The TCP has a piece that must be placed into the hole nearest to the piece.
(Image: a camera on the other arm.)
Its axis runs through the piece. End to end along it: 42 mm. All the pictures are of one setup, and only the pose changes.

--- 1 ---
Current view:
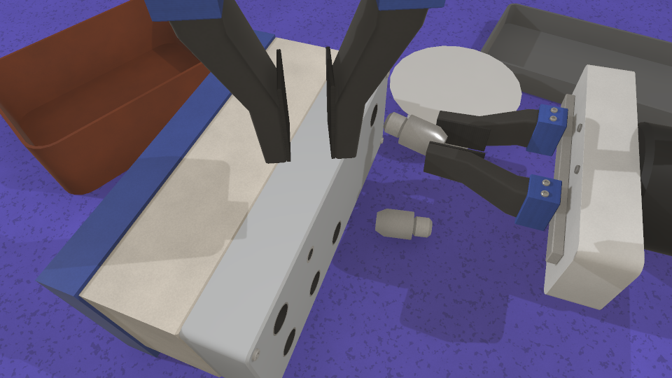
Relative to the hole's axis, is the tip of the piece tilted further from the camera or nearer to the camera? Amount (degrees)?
further, 2.4 degrees
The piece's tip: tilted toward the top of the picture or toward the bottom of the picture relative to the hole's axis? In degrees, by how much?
up, 10.0 degrees
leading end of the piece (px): [386, 120]
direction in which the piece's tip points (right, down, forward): [-0.87, -0.44, 0.23]

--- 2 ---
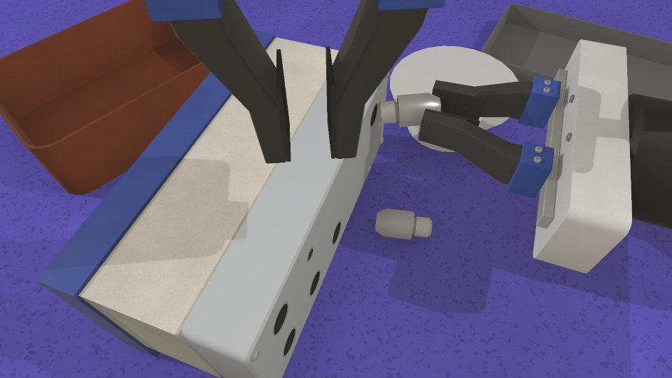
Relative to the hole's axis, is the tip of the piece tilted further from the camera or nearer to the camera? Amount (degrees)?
nearer, 10.9 degrees
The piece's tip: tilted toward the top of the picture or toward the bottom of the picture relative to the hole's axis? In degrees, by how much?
down, 18.0 degrees
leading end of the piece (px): [377, 113]
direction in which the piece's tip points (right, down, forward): [-0.99, 0.06, 0.10]

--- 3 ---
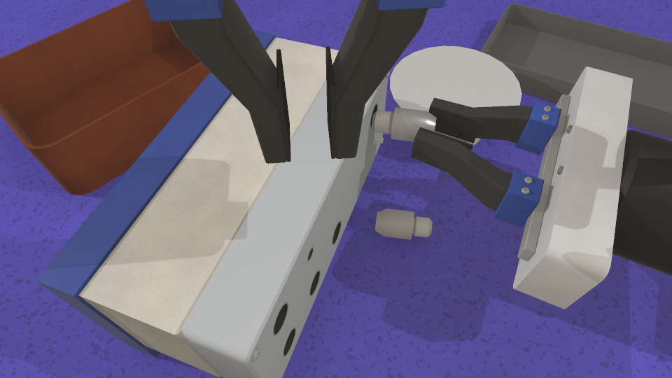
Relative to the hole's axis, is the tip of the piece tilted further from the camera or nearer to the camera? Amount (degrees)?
nearer, 2.9 degrees
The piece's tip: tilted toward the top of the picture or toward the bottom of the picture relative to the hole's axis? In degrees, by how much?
down, 6.6 degrees
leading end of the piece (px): [373, 120]
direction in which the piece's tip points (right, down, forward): [-0.97, -0.15, 0.20]

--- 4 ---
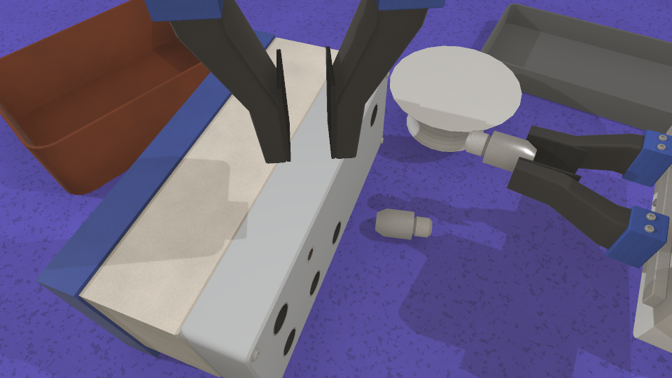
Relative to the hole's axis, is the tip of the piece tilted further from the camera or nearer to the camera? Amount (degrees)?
further, 7.9 degrees
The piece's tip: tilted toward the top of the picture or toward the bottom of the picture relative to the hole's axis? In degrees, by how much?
up, 3.9 degrees
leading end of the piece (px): [467, 139]
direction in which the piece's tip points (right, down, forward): [-0.87, -0.35, 0.35]

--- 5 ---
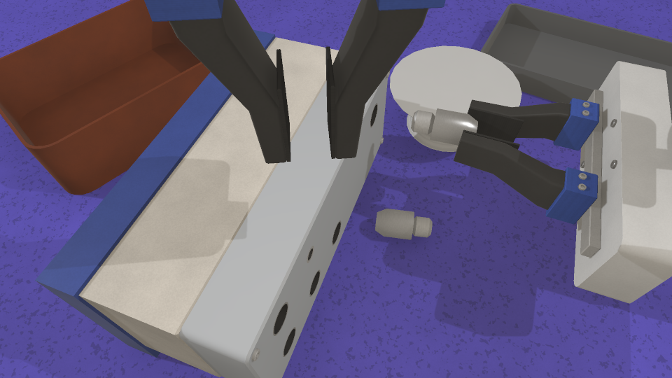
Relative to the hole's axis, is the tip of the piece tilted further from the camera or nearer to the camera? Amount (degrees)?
nearer, 3.1 degrees
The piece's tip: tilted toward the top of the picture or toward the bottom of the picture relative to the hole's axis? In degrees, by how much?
down, 2.9 degrees
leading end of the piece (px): [412, 120]
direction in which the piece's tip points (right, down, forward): [-0.96, -0.22, 0.19]

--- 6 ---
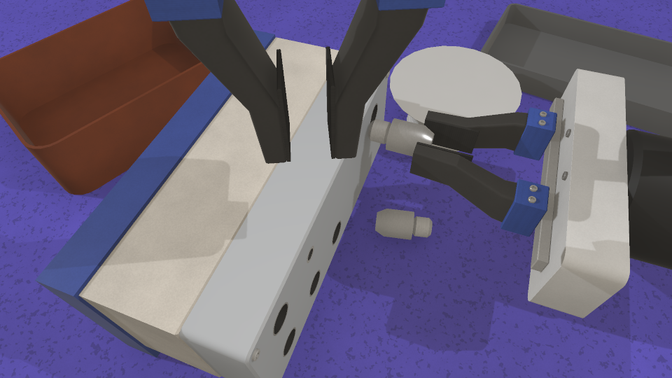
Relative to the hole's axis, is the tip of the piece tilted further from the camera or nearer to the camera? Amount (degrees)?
0.0 degrees
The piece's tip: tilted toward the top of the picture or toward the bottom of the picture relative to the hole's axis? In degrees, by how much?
0.0 degrees
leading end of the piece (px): [370, 129]
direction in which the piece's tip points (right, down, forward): [-0.94, -0.27, 0.23]

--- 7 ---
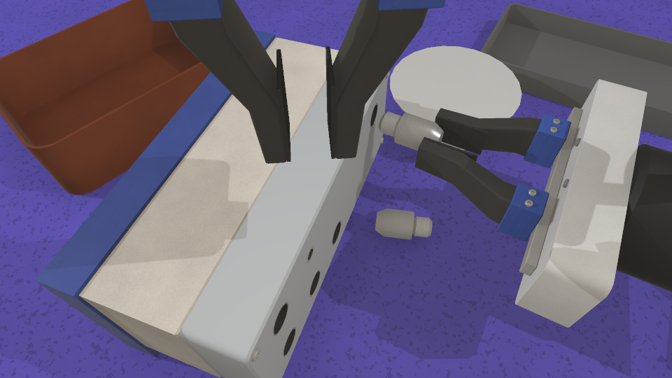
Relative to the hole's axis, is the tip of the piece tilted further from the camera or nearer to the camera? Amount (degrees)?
further, 5.9 degrees
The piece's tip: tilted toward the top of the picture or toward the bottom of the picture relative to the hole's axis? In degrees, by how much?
up, 5.3 degrees
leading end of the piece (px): [381, 121]
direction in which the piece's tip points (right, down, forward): [-0.88, -0.37, 0.31]

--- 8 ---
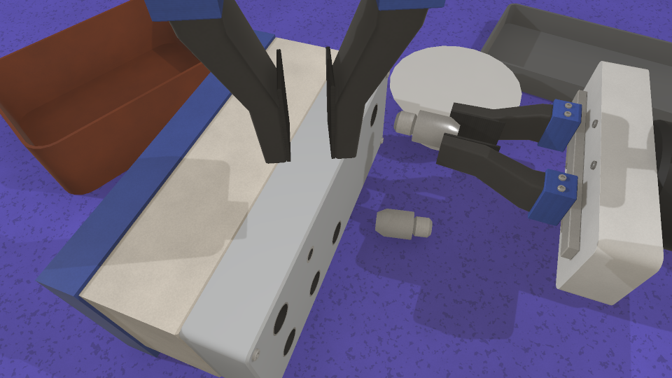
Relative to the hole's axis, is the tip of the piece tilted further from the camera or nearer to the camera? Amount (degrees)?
0.0 degrees
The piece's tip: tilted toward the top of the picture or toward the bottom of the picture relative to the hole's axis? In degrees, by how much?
0.0 degrees
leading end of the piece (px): [395, 120]
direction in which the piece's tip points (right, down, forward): [-0.94, -0.27, 0.23]
